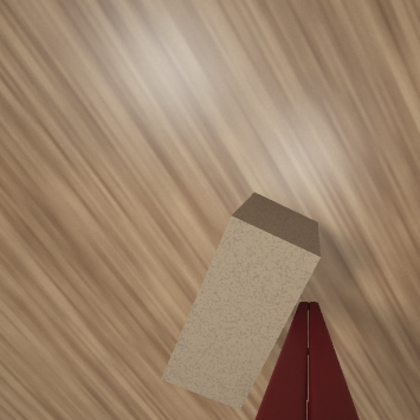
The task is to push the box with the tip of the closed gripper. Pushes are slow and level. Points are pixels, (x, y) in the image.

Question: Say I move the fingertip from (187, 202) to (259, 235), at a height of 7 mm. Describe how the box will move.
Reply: It slides, and turns clockwise by about 25° (seen from above).
